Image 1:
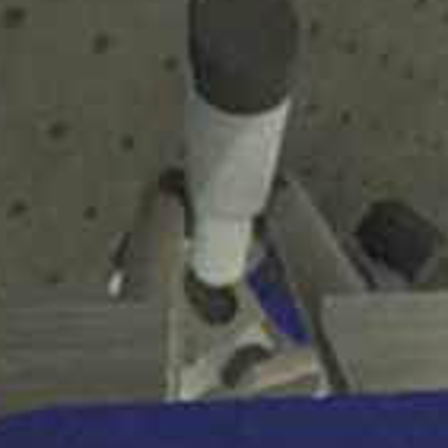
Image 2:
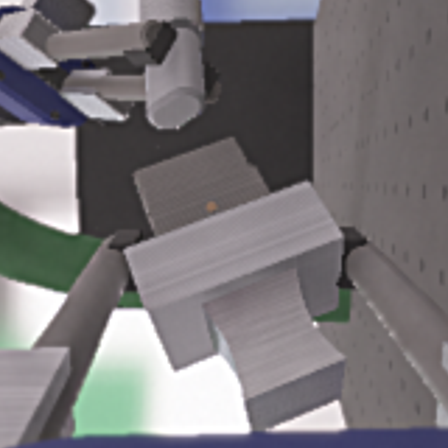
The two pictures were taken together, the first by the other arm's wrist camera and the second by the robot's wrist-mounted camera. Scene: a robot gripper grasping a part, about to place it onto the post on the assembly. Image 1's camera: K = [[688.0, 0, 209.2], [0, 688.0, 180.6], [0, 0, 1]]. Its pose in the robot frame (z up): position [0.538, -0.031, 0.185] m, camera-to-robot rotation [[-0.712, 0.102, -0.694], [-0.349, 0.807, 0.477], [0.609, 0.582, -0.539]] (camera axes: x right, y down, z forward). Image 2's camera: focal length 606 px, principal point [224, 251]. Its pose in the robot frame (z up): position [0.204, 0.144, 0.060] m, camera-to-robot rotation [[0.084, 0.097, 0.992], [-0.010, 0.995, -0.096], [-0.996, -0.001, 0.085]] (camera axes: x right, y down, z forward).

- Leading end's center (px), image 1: [209, 292]
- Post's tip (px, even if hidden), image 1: [215, 251]
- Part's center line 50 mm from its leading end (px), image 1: [184, 319]
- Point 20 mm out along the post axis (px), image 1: [211, 284]
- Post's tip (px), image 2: [176, 112]
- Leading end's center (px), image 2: [190, 180]
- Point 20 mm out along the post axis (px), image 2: [179, 154]
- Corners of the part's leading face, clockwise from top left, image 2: [132, 171], [234, 135], [242, 188], [149, 222]
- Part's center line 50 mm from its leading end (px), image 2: [251, 308]
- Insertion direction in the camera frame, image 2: [-0.09, -0.82, 0.56]
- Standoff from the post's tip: 33.9 mm
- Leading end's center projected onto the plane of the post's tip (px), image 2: [184, 105]
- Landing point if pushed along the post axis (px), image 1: [216, 239]
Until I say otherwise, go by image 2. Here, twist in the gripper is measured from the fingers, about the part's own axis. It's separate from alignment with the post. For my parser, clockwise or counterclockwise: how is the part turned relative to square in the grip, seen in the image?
counterclockwise
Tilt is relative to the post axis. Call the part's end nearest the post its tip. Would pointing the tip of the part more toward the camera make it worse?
No
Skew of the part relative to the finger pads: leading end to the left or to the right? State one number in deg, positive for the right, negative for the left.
-20
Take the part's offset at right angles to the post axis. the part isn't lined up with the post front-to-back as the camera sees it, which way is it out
forward, toward the camera
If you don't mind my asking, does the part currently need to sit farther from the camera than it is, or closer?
farther
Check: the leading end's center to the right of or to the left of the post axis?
Right
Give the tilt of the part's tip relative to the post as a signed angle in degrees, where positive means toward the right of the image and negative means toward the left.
-16°
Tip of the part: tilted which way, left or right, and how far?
16° to the left
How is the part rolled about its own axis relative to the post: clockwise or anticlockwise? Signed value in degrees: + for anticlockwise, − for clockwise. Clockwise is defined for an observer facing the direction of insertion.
-29
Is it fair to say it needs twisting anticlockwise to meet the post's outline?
Yes
